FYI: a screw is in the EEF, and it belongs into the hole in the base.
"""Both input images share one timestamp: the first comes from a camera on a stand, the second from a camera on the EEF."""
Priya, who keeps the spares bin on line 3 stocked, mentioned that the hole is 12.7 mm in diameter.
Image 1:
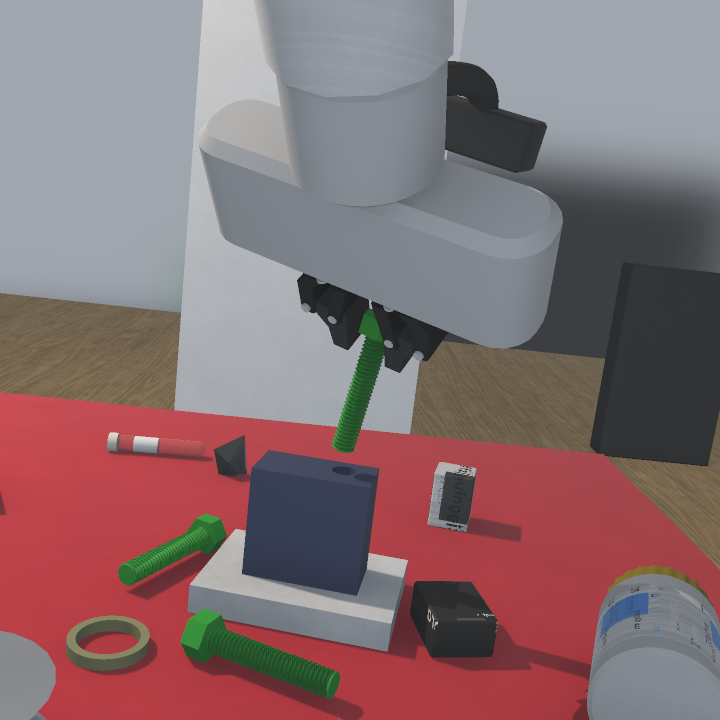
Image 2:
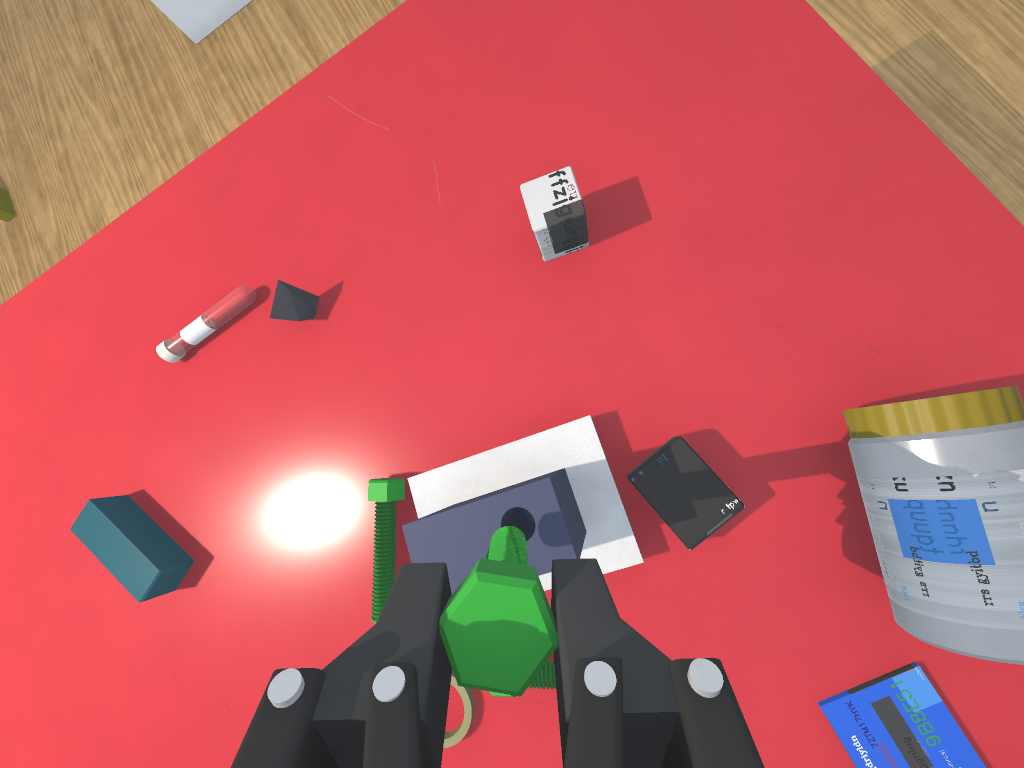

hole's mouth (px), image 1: (344, 470)
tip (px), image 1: (342, 448)
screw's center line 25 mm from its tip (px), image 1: (356, 403)
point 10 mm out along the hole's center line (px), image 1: (346, 452)
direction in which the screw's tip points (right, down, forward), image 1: [-0.29, 0.92, 0.27]
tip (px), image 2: (508, 543)
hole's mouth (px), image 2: (517, 525)
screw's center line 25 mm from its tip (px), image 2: (506, 563)
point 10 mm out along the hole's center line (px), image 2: (512, 530)
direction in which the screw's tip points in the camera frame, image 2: [0.02, 0.15, 0.99]
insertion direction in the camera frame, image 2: [0.21, 0.13, 0.97]
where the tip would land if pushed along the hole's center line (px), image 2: (516, 535)
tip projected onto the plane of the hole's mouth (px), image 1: (339, 472)

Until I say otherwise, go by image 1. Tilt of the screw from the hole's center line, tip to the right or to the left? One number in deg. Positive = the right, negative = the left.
-10

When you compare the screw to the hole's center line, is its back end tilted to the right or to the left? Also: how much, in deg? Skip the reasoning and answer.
10° right

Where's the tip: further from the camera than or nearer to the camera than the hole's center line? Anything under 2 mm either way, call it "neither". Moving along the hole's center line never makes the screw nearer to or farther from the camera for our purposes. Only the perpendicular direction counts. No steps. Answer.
nearer

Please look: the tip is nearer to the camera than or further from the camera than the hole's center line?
nearer

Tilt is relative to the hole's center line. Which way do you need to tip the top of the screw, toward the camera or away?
away
